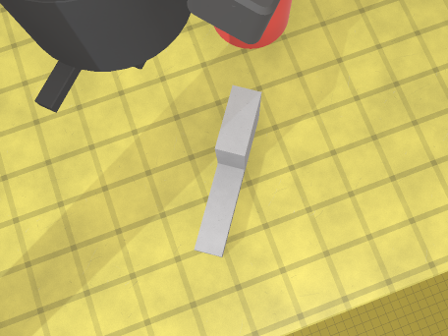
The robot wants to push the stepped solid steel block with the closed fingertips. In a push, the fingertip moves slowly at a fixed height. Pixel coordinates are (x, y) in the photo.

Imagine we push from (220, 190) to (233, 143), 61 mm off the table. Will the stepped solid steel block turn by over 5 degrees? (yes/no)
no
